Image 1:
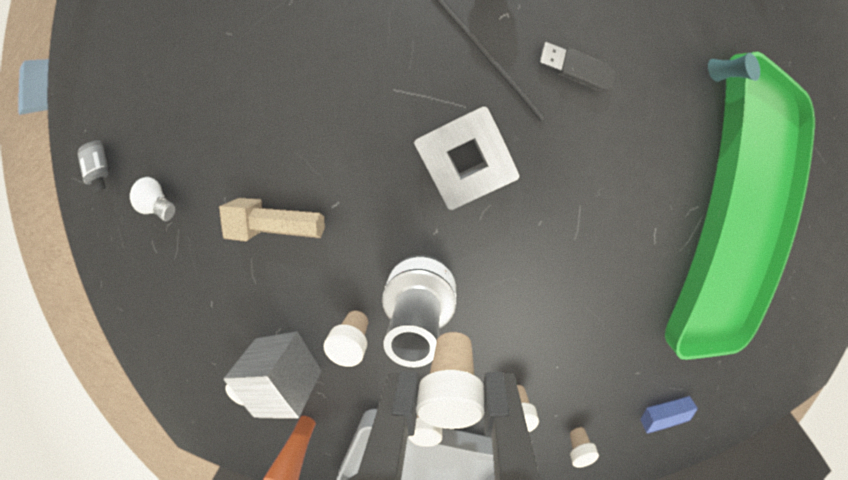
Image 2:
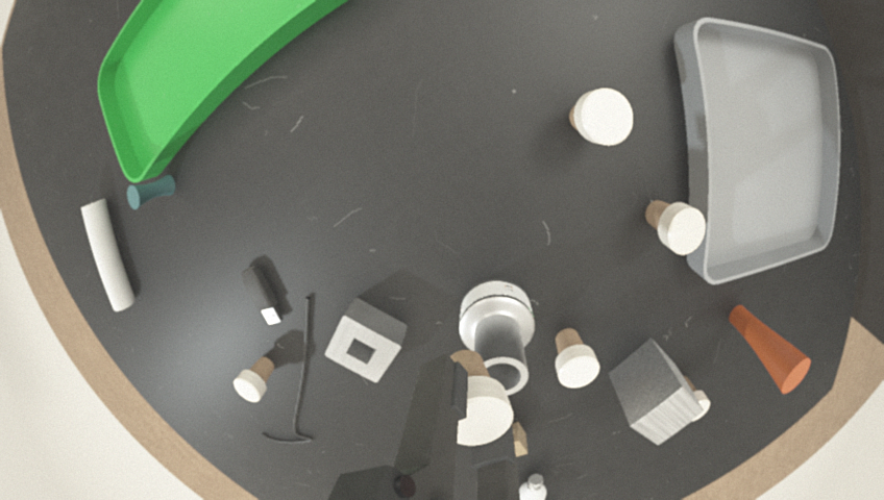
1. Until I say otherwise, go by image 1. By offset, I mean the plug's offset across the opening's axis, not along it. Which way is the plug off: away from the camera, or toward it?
toward
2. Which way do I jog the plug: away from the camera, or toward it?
away
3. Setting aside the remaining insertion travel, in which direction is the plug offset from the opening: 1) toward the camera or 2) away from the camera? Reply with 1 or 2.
1
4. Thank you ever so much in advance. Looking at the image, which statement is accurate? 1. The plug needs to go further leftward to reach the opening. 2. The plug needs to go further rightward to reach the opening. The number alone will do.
1
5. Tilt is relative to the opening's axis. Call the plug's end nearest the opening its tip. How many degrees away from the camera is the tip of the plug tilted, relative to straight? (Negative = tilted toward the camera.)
-10°
